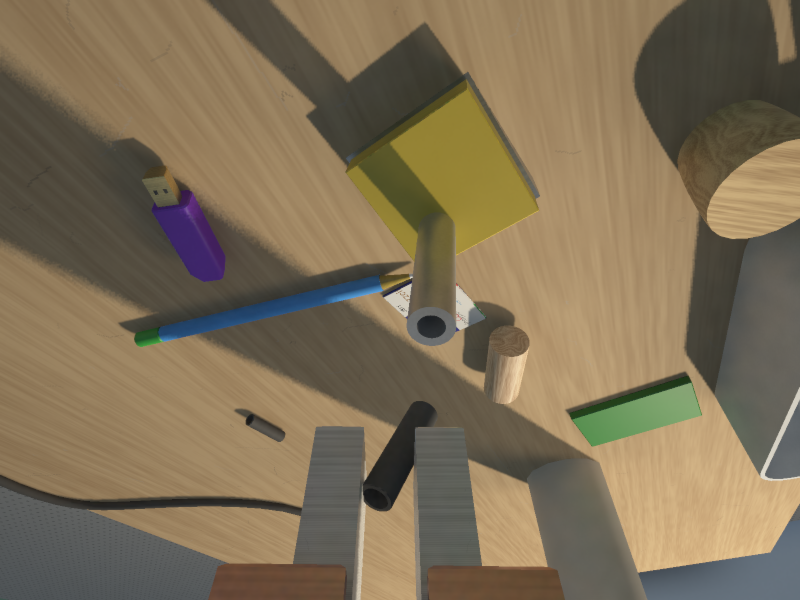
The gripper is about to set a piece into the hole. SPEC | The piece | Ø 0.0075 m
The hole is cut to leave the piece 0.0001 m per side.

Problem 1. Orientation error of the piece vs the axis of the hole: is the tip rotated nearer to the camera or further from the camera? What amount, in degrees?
Further, 6 degrees
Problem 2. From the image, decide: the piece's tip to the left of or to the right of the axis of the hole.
Left
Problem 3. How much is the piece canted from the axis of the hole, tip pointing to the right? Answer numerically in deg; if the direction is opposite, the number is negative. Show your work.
Tip at [423, 413]
20 mm back along its center line: [391, 470]
If it were straight, that would be at [419, 482]
The difference has a component of 28.2 px to the left
At about 4.61 px/mm, that's 28.2 / 4.61 = 6.1 mm
Its back end leans asin(6.1 / 20) = 18° that way, so its tip points to the right
Answer: 18
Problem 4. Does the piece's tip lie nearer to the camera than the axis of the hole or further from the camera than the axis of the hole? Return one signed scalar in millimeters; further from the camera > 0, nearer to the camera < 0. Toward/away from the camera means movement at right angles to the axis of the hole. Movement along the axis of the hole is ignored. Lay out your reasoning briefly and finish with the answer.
Tip at [423, 413], hole at [431, 326]
Gap along the axis ≈ 18.1 mm
Pushed straight in, it lands at [426, 363]
Its miss has a component of 37.0 px further from the camera
Scale that way ≈ 2.82 px/mm
Offset = 37.0 / 2.82 = 13.1 mm
Answer: 13.1
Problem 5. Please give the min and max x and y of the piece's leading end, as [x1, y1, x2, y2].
[409, 400, 437, 425]
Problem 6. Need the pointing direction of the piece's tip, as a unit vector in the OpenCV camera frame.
[0.40, -0.44, 0.80]
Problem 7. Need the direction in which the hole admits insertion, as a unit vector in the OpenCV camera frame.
[0.10, -0.58, 0.81]
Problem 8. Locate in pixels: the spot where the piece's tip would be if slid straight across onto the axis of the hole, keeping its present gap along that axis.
[428, 374]
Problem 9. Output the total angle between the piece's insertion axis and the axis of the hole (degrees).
19 degrees
